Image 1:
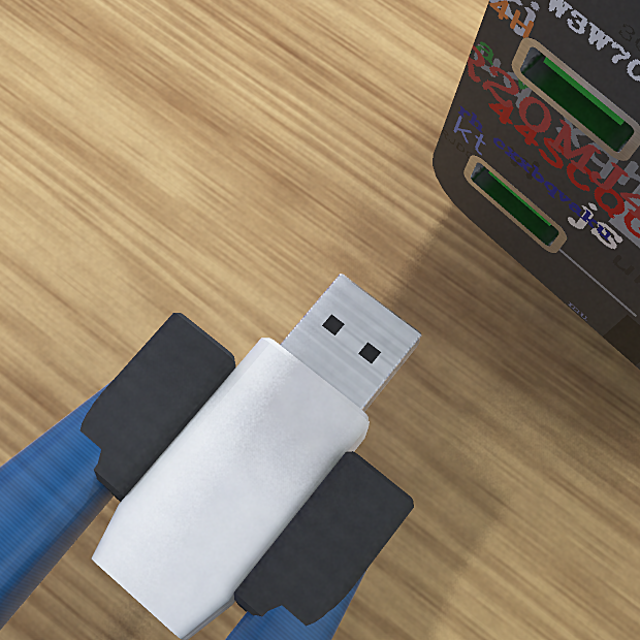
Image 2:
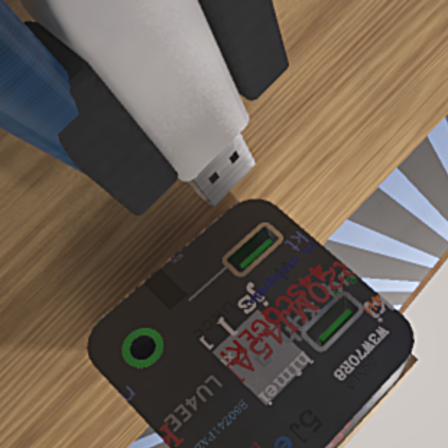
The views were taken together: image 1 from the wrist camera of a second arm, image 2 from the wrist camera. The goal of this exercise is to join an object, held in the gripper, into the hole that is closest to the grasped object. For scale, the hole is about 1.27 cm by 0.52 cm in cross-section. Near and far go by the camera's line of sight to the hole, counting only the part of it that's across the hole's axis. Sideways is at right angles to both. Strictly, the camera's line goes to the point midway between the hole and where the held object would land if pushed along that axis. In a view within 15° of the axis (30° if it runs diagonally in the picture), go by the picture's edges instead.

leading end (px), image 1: x=380, y=308
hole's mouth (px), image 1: x=513, y=204
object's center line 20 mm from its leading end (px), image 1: x=272, y=439
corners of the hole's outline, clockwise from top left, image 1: x=478, y=160, x=560, y=231, x=549, y=247, x=469, y=178
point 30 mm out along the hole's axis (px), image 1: x=339, y=377
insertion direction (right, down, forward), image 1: [0.71, -0.66, 0.26]
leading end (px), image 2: x=227, y=179
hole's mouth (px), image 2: x=253, y=249
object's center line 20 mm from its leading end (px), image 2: x=175, y=98
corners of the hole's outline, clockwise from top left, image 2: x=225, y=260, x=264, y=225, x=279, y=238, x=240, y=273
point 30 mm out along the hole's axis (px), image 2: x=209, y=160
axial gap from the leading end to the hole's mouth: 19.9 mm
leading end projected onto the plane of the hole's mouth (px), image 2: x=252, y=233
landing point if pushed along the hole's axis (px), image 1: x=491, y=199
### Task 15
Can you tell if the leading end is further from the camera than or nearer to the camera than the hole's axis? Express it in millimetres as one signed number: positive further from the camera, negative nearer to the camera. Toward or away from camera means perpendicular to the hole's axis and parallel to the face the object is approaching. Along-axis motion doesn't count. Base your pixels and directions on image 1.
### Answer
3.4
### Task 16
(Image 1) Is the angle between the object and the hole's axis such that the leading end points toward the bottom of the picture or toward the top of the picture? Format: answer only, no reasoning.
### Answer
up
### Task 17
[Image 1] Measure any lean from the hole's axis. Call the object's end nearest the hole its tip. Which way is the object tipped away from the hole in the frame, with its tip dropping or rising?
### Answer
rising
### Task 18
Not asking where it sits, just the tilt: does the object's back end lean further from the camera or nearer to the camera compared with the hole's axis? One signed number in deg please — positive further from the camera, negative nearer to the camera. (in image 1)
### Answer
-1
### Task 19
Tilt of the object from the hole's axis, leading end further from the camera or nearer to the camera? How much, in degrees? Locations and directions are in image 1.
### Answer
1 degree further
